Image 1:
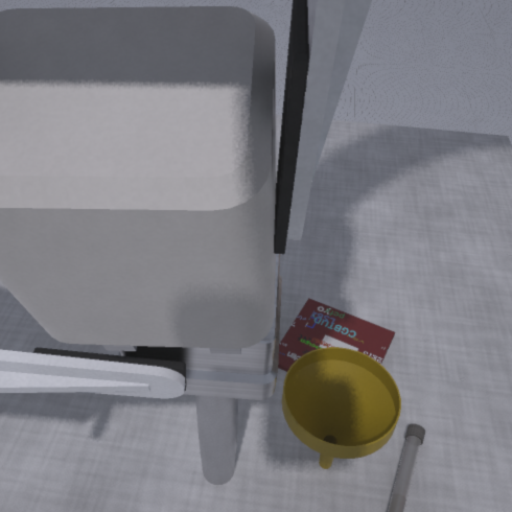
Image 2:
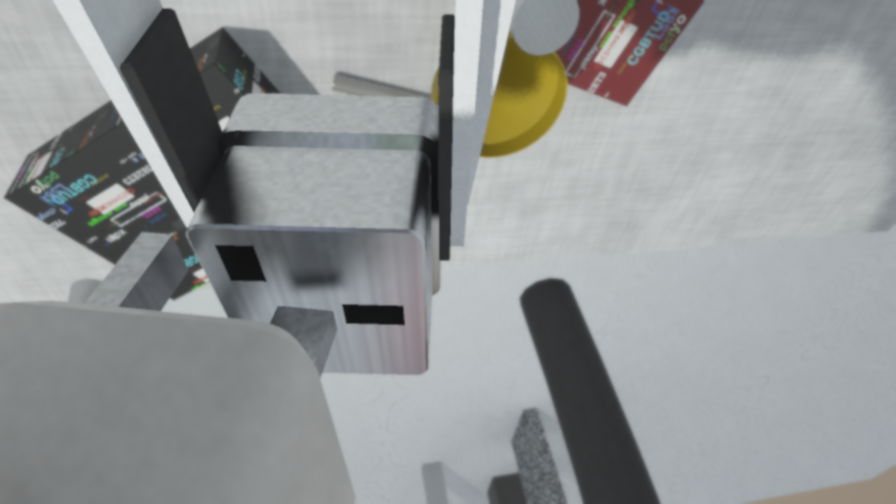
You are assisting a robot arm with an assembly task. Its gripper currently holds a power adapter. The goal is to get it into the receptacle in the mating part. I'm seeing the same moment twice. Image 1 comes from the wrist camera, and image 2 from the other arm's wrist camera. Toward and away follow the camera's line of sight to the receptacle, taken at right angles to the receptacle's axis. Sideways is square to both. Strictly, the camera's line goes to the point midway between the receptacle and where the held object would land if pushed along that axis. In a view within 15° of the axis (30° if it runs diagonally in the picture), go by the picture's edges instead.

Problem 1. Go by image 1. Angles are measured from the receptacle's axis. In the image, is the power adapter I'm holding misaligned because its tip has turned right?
Yes

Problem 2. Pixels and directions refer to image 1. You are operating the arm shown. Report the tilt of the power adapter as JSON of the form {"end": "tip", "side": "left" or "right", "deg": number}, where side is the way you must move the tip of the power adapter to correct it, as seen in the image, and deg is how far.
{"end": "tip", "side": "left", "deg": 5.0}

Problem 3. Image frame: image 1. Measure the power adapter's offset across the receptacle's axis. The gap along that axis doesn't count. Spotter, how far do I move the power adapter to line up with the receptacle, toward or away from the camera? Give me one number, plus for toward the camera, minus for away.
-7.6 mm

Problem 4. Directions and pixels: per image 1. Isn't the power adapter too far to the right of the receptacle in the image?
No

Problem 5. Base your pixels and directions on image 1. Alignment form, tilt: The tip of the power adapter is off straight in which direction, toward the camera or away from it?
The tip is off straight by 4.9° away from the camera.

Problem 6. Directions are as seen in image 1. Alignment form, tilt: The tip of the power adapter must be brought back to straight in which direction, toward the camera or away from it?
The tip must be brought back 4.9° toward the camera.
